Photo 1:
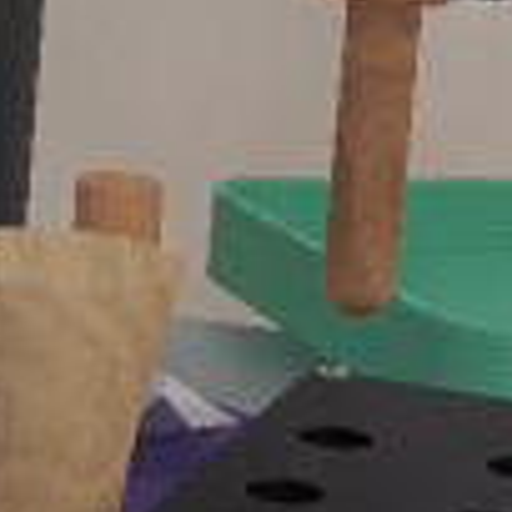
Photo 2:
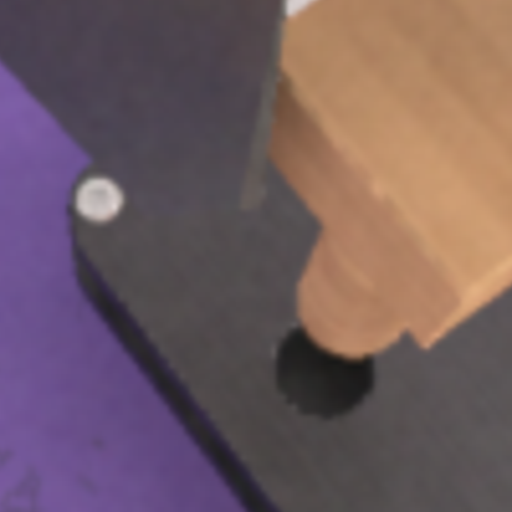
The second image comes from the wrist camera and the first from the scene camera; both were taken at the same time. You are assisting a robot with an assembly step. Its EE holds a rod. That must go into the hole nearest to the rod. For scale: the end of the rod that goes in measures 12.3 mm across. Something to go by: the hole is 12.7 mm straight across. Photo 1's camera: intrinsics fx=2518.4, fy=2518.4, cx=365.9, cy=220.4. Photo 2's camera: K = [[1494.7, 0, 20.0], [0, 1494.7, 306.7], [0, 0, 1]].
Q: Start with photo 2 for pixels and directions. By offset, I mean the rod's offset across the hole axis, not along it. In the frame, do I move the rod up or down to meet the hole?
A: down
